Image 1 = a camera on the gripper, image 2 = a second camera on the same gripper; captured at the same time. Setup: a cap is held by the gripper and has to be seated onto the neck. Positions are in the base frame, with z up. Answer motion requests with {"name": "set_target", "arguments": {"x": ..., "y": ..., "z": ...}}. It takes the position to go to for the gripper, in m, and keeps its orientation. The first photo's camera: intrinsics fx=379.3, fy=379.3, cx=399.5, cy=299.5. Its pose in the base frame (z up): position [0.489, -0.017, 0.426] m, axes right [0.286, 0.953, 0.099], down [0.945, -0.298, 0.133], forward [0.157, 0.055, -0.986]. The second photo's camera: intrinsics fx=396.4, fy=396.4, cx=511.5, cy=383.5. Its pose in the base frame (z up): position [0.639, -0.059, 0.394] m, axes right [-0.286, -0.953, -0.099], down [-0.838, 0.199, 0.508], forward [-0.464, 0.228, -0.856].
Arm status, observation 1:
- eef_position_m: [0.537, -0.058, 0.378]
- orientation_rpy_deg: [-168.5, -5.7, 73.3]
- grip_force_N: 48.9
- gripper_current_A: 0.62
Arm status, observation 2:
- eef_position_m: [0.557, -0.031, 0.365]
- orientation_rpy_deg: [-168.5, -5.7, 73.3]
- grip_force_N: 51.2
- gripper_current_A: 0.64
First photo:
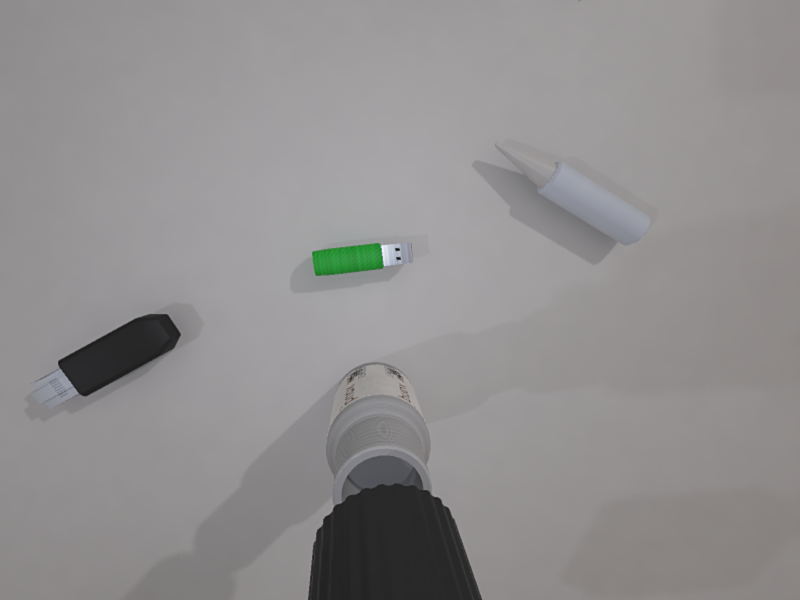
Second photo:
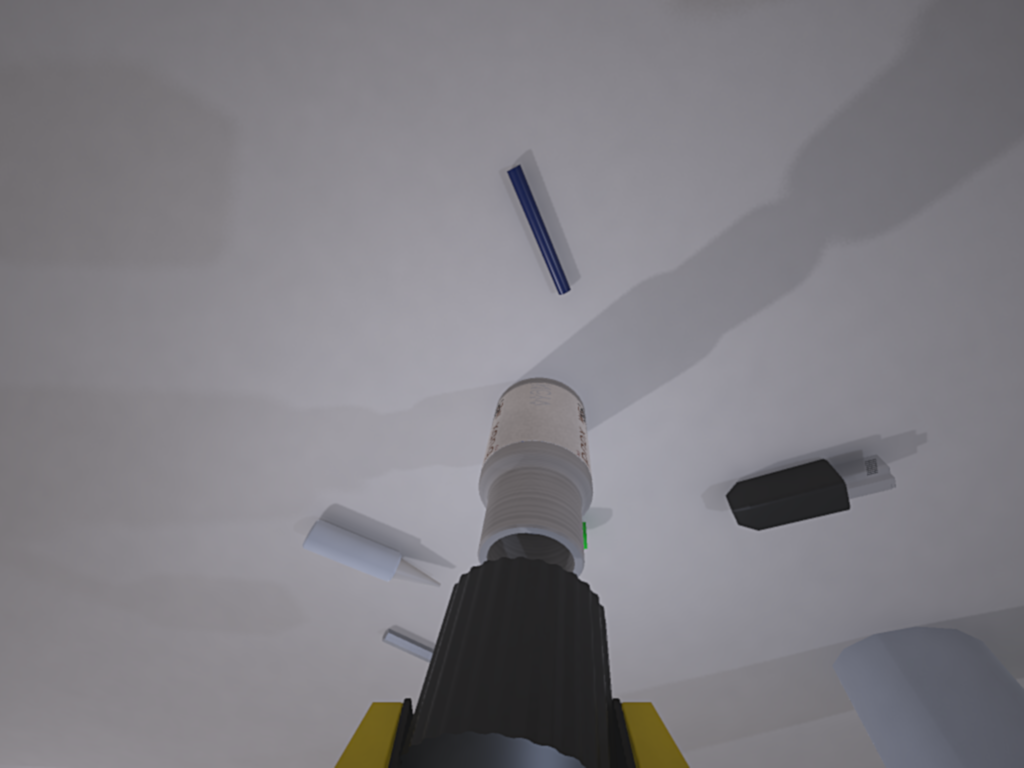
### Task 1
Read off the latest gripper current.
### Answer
0.64 A
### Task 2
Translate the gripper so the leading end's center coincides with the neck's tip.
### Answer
{"name": "set_target", "arguments": {"x": 0.554, "y": -0.030, "z": 0.350}}
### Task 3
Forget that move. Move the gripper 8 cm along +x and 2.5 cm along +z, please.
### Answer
{"name": "set_target", "arguments": {"x": 0.637, "y": -0.031, "z": 0.390}}
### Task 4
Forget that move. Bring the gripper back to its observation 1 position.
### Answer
{"name": "set_target", "arguments": {"x": 0.537, "y": -0.058, "z": 0.378}}
